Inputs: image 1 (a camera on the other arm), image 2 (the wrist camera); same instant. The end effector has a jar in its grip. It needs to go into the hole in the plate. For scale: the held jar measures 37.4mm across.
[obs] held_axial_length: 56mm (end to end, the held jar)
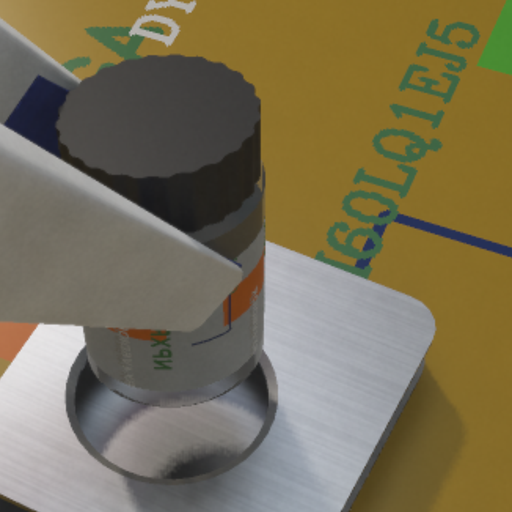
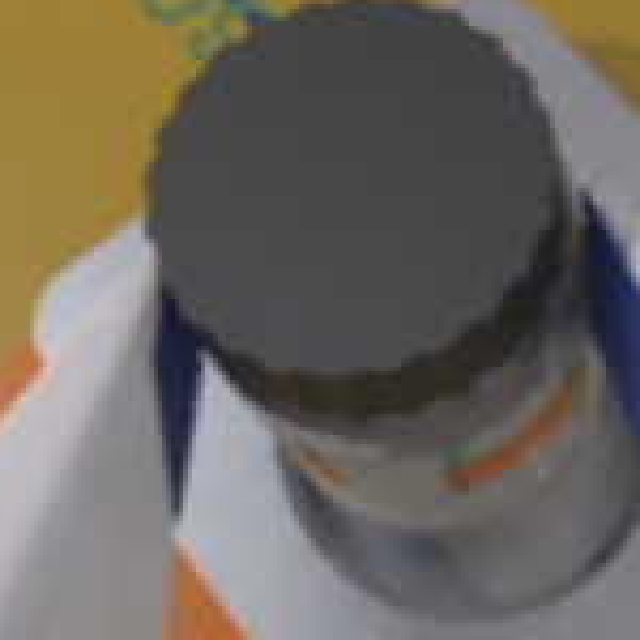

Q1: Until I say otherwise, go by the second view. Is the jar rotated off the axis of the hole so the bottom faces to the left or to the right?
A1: Right
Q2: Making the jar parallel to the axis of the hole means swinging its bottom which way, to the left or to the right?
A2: Left
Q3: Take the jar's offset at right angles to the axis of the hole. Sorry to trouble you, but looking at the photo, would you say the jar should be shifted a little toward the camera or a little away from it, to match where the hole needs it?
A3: toward
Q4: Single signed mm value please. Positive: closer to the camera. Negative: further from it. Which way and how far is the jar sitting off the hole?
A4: -2.0
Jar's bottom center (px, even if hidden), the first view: [175, 348]
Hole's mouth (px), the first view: [171, 392]
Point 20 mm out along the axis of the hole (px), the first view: [170, 335]
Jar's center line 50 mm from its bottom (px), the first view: [159, 141]
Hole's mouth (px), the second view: [466, 422]
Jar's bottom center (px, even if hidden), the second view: [442, 377]
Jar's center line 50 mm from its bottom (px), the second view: [358, 200]
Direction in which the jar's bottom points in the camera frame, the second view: [0.17, 0.45, 0.87]
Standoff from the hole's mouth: 10.8 mm
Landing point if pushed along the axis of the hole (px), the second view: [441, 404]
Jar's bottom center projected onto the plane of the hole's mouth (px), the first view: [175, 378]
